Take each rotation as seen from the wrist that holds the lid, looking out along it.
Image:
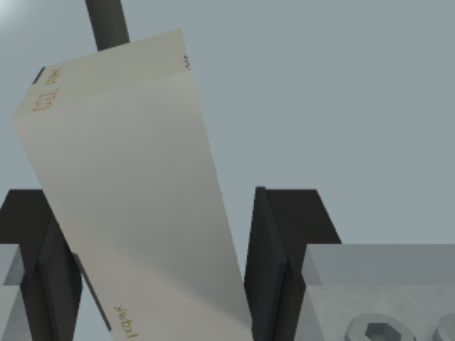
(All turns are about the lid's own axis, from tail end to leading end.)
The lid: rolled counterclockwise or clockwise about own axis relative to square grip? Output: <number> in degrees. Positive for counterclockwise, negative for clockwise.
15
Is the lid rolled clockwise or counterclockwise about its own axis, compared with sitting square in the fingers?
counterclockwise
